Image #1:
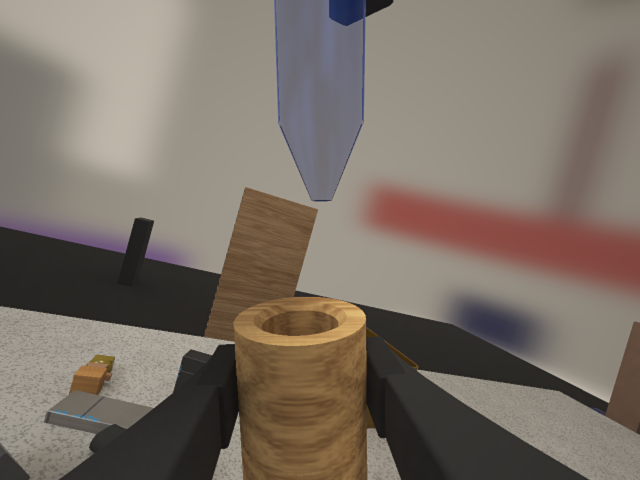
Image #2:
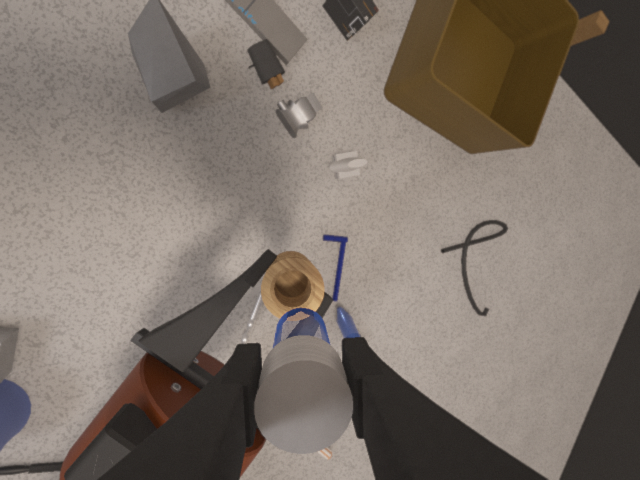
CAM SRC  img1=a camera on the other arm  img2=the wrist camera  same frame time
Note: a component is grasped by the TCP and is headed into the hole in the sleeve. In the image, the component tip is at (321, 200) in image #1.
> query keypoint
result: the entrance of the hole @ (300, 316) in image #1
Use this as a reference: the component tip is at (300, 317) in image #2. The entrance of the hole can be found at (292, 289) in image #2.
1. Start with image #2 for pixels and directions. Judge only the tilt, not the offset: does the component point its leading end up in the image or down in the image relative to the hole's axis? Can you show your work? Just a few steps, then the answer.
Leading end at (300, 317)
50 mm back along its center line: (302, 379)
If it were straight, that would be at (310, 367)
The difference has a component of 12.0 px down in the image
At about 3.65 px/mm, that's 12.0 / 3.65 = 3.3 mm
Its tail end leans asin(3.3 / 50) = 4° that way, so its leading end points up in the image
Final answer: up

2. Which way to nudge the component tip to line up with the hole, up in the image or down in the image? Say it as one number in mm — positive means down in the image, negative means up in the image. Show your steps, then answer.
Leading end at (300, 317), hole at (292, 289)
Gap along the axis ≈ 29.3 mm
Pushed straight in, it lands at (297, 301)
Its miss has a component of 12.4 px down in the image
Scale that way ≈ 1.9 px/mm
Offset = 12.4 / 1.9 = 6.5 mm
Final answer: -6.5

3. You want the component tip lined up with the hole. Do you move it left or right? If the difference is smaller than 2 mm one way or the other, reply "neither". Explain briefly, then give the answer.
Leading end at (300, 317), hole at (292, 289)
Gap along the axis ≈ 29.3 mm
Pushed straight in, it lands at (297, 301)
Its miss has a component of 4.7 px right
Scale that way ≈ 1.91 px/mm
Offset = 4.7 / 1.91 = 2.5 mm
Final answer: left

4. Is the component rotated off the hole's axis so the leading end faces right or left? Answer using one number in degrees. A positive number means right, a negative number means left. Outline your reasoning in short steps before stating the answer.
Leading end at (300, 317)
50 mm back along its center line: (302, 379)
If it were straight, that would be at (310, 367)
The difference has a component of 7.1 px left
At about 3.68 px/mm, that's 7.1 / 3.68 = 1.9 mm
Its tail end leans asin(1.9 / 50) = 2° that way, so its leading end points right
Final answer: 2
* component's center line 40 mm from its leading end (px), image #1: (319, 9)
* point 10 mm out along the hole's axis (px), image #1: (298, 278)
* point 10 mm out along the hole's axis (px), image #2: (293, 293)
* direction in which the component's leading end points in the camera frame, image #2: [-0.06, -0.09, 0.99]
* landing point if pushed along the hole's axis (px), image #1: (324, 320)

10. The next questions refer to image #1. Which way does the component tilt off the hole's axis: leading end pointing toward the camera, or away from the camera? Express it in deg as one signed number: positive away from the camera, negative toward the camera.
4

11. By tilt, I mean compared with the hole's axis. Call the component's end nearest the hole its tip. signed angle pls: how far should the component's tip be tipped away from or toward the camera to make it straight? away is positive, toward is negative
-4°
